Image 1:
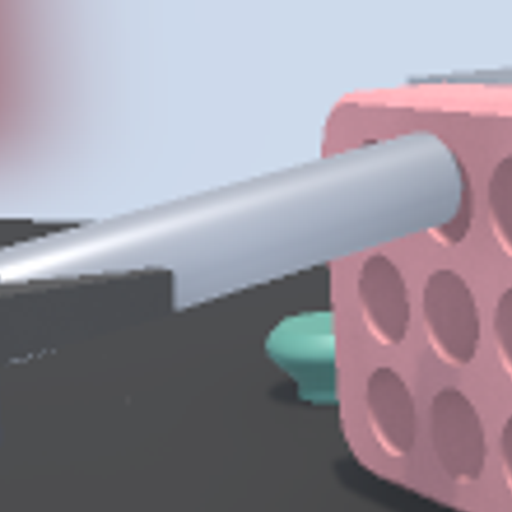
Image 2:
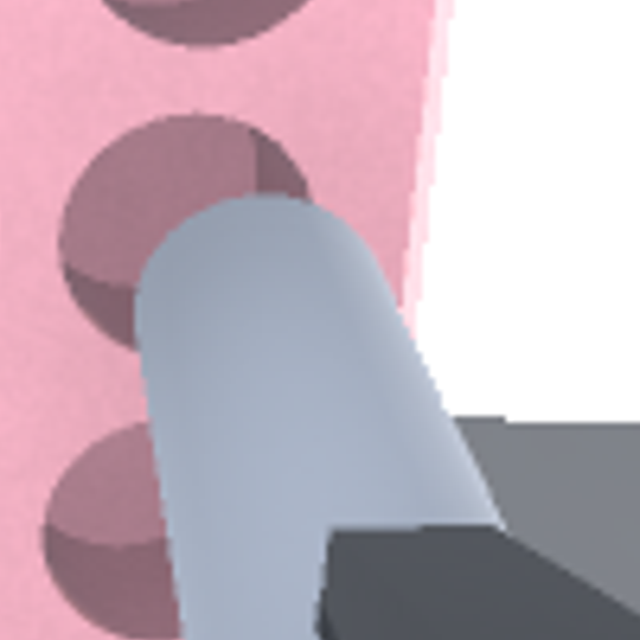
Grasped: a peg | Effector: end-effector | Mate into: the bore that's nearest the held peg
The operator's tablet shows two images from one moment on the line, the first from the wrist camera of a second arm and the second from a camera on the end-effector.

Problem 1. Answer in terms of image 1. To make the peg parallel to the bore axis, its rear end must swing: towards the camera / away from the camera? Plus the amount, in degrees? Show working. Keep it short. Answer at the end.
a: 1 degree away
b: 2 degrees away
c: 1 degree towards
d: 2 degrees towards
If it were straight, the peg would be seen about 56° from end-on
It's seen about 54° from end-on
Its rear end leans 56 - 54 = 2° towards the camera, so its tip points away from the camera
Answer: b

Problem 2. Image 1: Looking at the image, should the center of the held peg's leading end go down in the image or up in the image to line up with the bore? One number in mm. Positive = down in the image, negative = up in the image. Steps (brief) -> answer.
Tip at (439,175), bore at (443,195)
Gap along the axis ≈ 2.8 mm
Pushed straight in, it lands at (453,173)
Its miss has a component of 20.7 px up in the image
Scale that way ≈ 6.33 px/mm
Offset = 20.7 / 6.33 = 3.3 mm
Answer: 3.3

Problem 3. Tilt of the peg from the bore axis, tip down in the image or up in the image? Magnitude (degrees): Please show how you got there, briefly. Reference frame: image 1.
Tip at (439,175)
50 mm back along its center line: (160,259)
If it were straight, that would be at (146,217)
The difference has a component of 43.3 px down in the image
At about 7.2 px/mm, that's 43.3 / 7.2 = 6.0 mm
Its rear end leans asin(6.0 / 50) = 7° that way, so its tip points up in the image
Answer: up, 7 degrees

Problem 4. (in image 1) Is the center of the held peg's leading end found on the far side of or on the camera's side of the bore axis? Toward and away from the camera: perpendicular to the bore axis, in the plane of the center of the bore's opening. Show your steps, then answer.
Image 1: tip at (439,175), bore at (443,195)
Image 2: tip at (255,300), bore at (186,238)
Let g be the gap along the axis, d the offset away from image 1's camera, and s the offset downward in image 1
s ≈ -3.3 mm
In image 1 it looks 0.2 mm out along the axis: 0.83 g + 0.56 d = 0.2
In image 2 it looks 5.5 mm out along the axis: 0.33 g - 0.83 d - 0.45 s = 5.5
Solving: g = 2.8 mm, d = -3.7 mm
Answer: camera's side
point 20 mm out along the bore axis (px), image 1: (335,212)
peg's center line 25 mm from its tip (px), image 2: (309,475)
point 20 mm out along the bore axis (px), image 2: (261,339)
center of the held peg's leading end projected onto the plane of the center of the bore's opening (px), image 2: (245,287)

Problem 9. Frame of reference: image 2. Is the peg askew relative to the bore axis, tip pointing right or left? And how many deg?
right, 6 degrees

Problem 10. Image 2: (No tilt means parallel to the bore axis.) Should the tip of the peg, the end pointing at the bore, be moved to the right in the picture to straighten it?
No

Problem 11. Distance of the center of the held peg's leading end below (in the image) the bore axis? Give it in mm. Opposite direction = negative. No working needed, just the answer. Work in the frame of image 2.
3.2

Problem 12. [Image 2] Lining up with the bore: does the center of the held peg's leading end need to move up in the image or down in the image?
up
